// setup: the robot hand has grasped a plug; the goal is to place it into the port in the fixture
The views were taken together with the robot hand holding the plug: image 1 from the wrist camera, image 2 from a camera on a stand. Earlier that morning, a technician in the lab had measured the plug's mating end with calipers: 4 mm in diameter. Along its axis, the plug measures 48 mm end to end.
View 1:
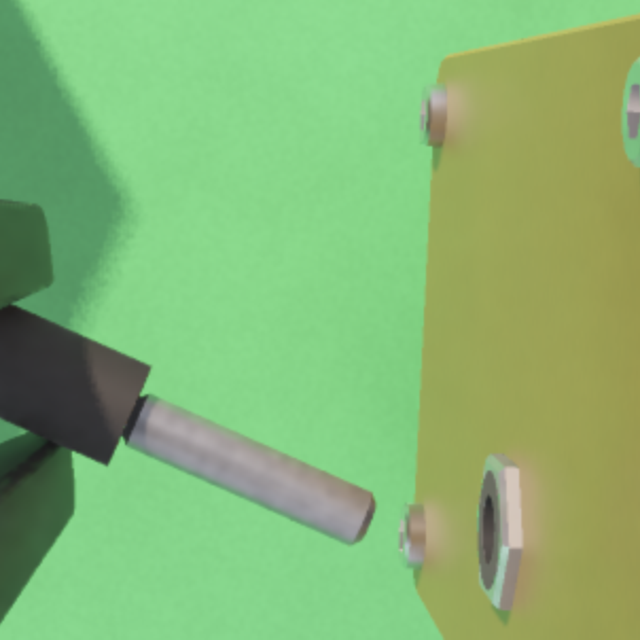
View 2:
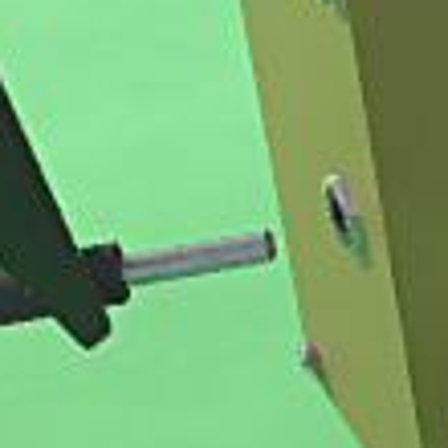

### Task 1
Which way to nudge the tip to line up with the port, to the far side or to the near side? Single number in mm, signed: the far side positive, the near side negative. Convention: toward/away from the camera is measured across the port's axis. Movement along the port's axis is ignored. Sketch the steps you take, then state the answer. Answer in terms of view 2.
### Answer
View 2: tip at x=274, y=244, port at x=338, y=216
View 1: tip at x=368, y=522, port at x=488, y=529
Let g be the gap along the axis, d the offset away from view 2's camera, and s the offset downward in view 2
s ≈ 0.8 mm
In view 2 it looks 8.1 mm out along the axis: 0.98 g + 0.21 d = 8.1
In view 1 it looks -0.1 mm across the axis (down is positive): -0.92 d + 0.38 s = -0.1
Solving: g = 8.2 mm, d = 0.4 mm
Answer: -0.4
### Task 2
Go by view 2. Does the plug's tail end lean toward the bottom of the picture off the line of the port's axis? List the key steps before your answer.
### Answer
Tip at x=274, y=244
30 mm back along its center line: x=19, y=291
If it were straight, that would be at x=23, y=328
The difference has a component of 36.8 px toward the top of the picture
At about 8.67 px/mm, that's 36.8 / 8.67 = 4.2 mm
Its tail end leans asin(4.2 / 30) = 8° that way, so its tip points toward the bottom of the picture
Answer: No
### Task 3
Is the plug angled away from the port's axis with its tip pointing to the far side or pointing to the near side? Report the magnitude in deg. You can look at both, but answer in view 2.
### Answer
Near side, 20 degrees
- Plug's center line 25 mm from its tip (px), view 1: x=37, y=375
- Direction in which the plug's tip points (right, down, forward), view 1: [0.91, 0.40, -0.03]
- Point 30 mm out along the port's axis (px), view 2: x=91, y=298
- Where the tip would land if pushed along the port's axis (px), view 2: x=339, y=222
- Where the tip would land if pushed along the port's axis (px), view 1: x=486, y=527
